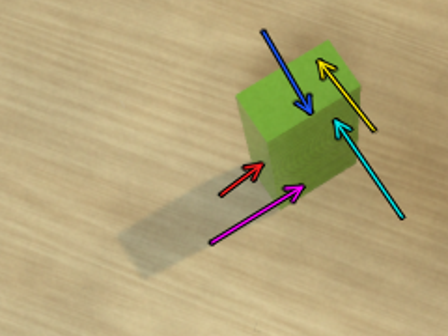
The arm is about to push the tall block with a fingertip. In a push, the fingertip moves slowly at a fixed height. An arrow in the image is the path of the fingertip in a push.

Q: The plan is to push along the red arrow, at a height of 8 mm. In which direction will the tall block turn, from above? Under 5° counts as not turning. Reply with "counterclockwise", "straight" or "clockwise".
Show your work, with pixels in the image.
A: The push goes from [221, 194] to [261, 164].
In the image, it goes mostly right.
The center of mass is at [302, 132]. Projected to the push's height, it's at [304, 161].
The push's line passes above the center of mass.
Pushing right, above the center of mass, turns it clockwise.
Answer: clockwise
